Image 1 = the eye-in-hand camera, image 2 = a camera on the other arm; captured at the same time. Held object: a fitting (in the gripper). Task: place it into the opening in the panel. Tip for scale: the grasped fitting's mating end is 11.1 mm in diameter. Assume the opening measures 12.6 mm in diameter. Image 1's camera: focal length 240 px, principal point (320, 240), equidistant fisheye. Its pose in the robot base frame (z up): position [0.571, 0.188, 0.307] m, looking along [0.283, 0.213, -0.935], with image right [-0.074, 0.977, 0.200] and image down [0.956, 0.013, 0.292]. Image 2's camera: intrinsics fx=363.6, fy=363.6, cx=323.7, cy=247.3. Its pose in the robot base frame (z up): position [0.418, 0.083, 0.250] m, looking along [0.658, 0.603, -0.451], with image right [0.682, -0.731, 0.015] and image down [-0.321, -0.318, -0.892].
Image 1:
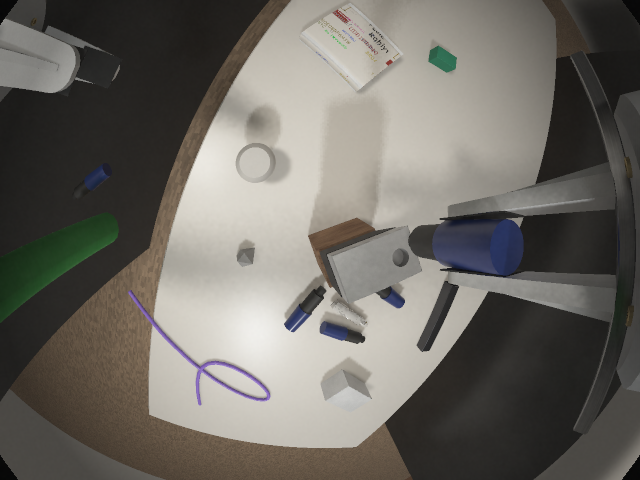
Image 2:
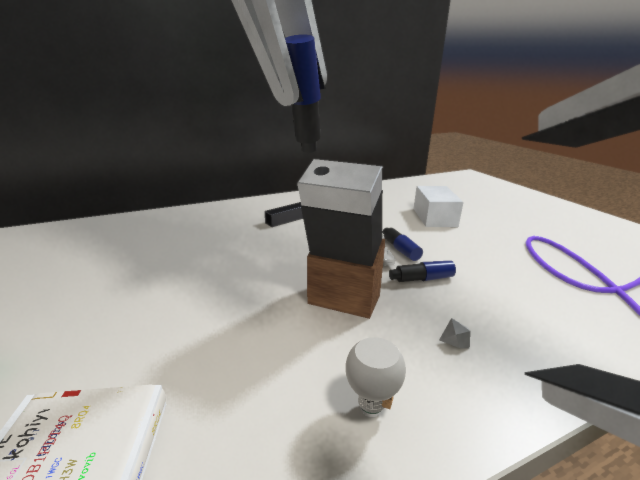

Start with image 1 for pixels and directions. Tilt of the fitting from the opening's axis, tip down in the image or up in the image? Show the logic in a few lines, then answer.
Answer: Tip at (416, 240)
50 mm back along its center line: (470, 244)
If it were straight, that would be at (472, 238)
The difference has a component of 6.2 px down in the image
At about 2.54 px/mm, that's 6.2 / 2.54 = 2.4 mm
Its tail end leans asin(2.4 / 50) = 3° that way, so its tip points up in the image
Answer: Up

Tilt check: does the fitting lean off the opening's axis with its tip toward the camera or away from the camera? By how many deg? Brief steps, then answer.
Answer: Tip at (416, 240)
50 mm back along its center line: (470, 244)
If it were straight, that would be at (472, 238)
The difference has a component of 1.6 px toward the camera
At about 1.79 px/mm, that's 1.6 / 1.79 = 0.9 mm
Its tail end leans asin(0.9 / 50) = 1° that way, so its tip points away from the camera
Answer: 1° away

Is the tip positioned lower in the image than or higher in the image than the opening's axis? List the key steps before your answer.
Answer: Tip at (416, 240), opening at (400, 257)
Gap along the axis ≈ 24.4 mm
Pushed straight in, it lands at (399, 241)
Its miss has a component of 16.1 px up in the image
Scale that way ≈ 1.48 px/mm
Offset = 16.1 / 1.48 = 10.9 mm
Answer: Higher
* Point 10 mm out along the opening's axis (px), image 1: (407, 258)
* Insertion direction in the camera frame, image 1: [-0.09, 0.02, 1.00]
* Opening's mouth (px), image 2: (321, 170)
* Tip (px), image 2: (309, 149)
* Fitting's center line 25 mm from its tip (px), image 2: (306, 115)
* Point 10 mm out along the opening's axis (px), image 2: (320, 159)
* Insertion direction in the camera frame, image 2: [0.10, 0.70, 0.70]
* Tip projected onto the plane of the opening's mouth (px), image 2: (313, 178)
